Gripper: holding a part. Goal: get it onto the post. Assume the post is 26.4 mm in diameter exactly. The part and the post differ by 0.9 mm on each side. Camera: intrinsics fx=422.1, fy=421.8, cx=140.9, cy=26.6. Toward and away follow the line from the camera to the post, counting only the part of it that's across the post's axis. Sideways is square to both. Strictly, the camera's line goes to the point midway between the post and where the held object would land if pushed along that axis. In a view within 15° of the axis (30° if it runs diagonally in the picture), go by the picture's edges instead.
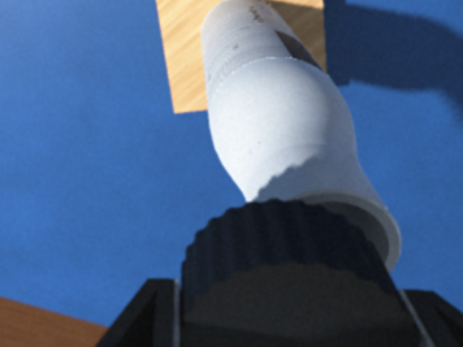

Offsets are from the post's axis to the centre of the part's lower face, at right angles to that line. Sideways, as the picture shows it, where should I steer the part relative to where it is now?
Further right

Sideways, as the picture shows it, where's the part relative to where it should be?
Too far left
